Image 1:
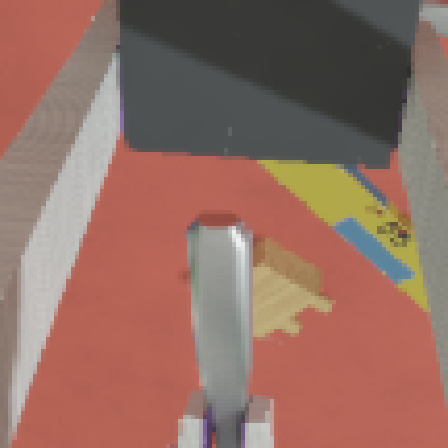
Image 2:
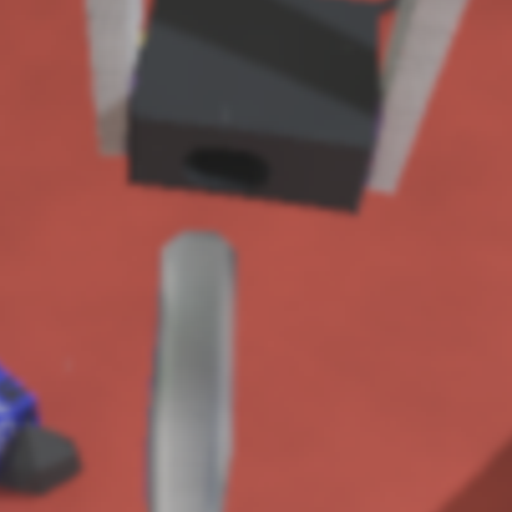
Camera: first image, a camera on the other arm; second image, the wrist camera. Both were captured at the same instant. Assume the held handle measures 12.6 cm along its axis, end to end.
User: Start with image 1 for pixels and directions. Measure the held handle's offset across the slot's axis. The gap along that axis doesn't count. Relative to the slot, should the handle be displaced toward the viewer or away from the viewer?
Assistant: Away from the viewer
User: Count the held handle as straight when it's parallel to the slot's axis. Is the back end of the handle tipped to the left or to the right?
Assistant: right
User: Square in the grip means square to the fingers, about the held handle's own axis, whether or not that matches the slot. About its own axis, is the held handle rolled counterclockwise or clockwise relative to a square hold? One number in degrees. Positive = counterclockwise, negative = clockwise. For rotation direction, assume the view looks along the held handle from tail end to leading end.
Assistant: 0
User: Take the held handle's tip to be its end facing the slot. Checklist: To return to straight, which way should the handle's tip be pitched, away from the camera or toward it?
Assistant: The tip should be pitched 2° toward the camera.
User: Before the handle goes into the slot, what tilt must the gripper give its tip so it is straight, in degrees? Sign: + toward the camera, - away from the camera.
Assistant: +2°
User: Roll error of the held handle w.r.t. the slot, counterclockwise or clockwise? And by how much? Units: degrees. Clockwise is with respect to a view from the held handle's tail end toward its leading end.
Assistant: counterclockwise, 2°
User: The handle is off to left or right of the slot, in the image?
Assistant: Left
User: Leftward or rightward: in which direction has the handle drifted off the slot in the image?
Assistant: Leftward
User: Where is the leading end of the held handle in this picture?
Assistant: [218, 219]
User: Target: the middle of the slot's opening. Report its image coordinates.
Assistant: [239, 116]
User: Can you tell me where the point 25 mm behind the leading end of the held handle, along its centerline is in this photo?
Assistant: [222, 303]
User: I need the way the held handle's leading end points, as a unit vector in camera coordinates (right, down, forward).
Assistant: [-0.03, -0.76, -0.65]
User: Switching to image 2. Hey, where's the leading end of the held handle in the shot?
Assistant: [201, 239]
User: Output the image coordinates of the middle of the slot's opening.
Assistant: [226, 169]
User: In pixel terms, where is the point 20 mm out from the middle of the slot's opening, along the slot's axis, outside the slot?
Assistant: [216, 249]
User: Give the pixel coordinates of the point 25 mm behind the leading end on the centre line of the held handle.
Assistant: [194, 355]
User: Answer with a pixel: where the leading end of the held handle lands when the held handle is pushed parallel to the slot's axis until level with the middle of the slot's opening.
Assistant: [213, 149]
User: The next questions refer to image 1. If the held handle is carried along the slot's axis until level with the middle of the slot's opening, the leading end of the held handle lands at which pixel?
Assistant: [221, 133]
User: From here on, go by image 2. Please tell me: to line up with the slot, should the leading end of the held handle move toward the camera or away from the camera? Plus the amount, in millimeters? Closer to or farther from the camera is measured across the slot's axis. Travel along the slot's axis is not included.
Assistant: away, 4.5 mm
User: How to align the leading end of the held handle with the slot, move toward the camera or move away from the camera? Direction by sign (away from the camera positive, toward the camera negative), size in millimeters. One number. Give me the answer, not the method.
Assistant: 4.5
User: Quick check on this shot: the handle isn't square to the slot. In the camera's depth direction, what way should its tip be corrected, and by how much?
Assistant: Toward the camera, 2°
